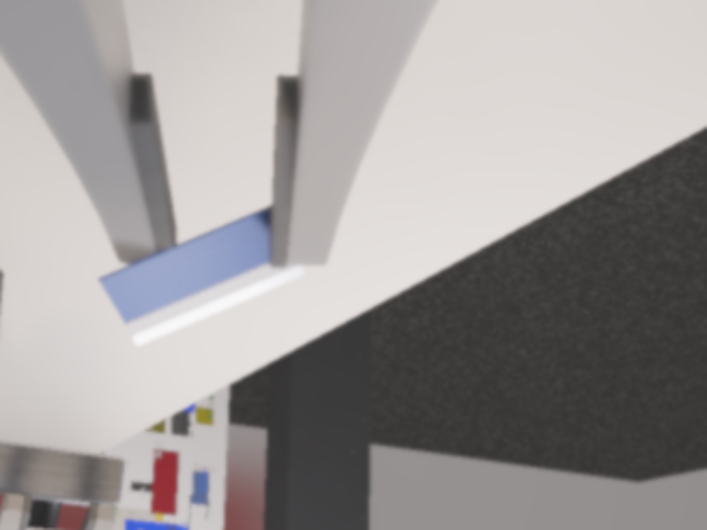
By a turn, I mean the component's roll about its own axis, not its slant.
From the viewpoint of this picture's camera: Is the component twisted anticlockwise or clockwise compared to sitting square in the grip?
anticlockwise
